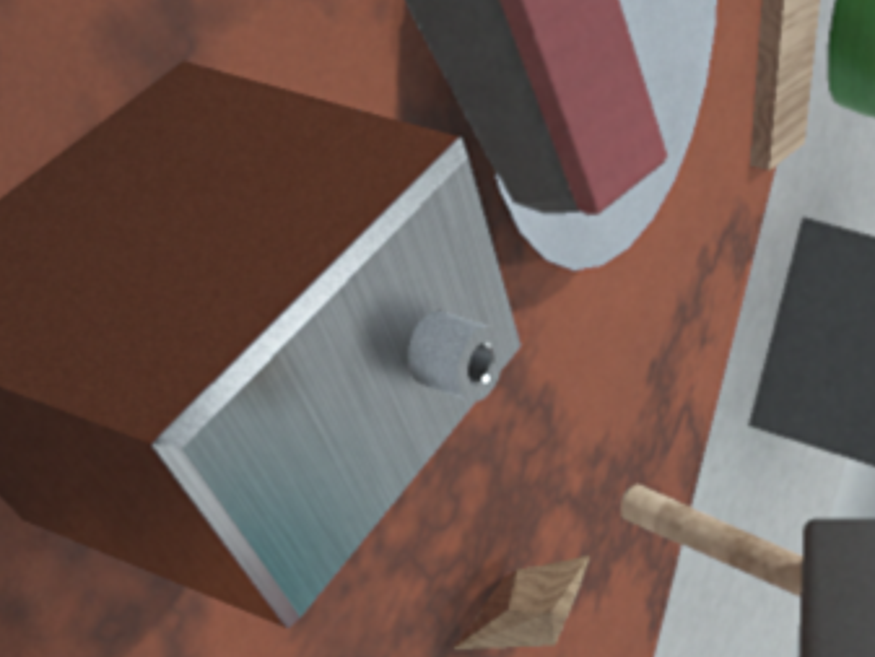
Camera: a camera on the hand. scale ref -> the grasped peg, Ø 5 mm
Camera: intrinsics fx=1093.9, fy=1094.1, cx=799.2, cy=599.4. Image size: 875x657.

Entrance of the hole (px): (481, 364)
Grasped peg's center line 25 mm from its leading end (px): (788, 571)
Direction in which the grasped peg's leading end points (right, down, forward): [-0.87, -0.39, 0.29]
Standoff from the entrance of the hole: 21.4 mm
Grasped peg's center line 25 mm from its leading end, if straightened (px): (797, 559)
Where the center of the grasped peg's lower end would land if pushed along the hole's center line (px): (491, 452)
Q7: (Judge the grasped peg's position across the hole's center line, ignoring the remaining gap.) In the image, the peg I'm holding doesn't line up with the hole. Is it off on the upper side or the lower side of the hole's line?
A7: lower
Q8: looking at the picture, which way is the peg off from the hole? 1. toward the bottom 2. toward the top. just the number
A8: 1
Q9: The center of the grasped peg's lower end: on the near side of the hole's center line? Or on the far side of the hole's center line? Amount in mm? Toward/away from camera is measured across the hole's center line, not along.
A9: Far side, 9.1 mm
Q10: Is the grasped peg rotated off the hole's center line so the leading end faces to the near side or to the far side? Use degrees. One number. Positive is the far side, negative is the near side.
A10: 5
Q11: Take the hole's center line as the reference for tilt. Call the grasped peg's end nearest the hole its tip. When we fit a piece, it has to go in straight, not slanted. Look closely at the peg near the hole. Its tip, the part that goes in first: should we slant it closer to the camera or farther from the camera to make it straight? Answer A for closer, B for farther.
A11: A
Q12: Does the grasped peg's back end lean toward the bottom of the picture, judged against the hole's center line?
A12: Yes
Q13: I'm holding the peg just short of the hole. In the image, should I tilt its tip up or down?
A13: Down
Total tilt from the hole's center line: 6 deg
